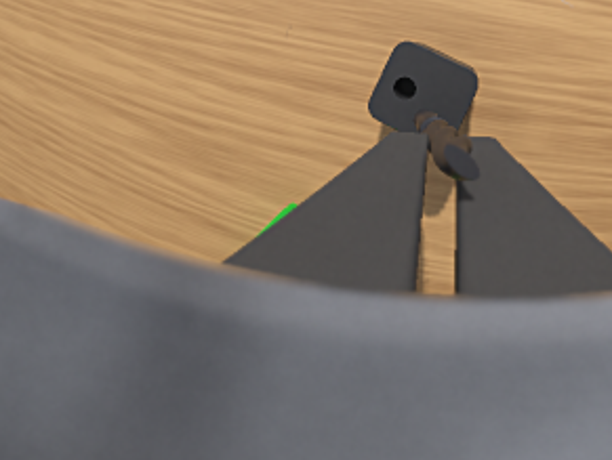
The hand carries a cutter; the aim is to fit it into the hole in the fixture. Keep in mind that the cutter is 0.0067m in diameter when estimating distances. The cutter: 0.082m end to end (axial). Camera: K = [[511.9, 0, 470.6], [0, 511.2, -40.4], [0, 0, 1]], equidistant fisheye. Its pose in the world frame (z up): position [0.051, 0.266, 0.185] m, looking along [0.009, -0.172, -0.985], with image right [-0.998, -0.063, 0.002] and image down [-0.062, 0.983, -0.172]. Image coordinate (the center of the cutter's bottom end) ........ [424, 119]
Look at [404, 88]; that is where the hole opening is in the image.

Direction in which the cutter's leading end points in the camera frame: [-0.15, 0.23, 0.96]
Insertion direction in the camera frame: [0.00, 0.17, 0.99]
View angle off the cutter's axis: 6°
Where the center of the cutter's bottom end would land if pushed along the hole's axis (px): [430, 111]
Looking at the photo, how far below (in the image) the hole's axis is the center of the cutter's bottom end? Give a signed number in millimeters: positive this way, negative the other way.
8
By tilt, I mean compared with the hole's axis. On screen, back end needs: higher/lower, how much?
Lower, 4°
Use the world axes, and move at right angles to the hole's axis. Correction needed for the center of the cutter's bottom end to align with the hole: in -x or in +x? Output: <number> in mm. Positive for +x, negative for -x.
9
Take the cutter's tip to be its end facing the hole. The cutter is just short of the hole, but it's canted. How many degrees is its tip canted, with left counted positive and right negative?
+9°
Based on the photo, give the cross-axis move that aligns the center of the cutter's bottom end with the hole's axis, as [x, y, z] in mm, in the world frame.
[9.1, -7.1, 0.0]
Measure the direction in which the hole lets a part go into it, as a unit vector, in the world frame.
[0.00, 0.00, -1.00]
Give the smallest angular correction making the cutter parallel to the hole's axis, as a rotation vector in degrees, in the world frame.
[-4, 8, 0]
